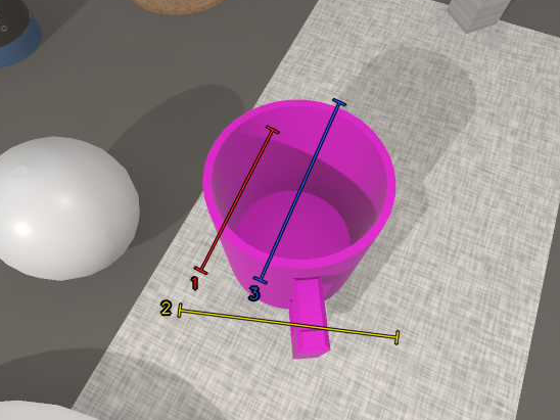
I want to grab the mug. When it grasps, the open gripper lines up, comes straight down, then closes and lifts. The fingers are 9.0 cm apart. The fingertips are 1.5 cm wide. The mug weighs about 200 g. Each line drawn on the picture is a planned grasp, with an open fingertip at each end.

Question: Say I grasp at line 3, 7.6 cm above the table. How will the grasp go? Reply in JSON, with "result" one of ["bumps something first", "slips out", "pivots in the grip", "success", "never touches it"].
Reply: {"result": "success"}
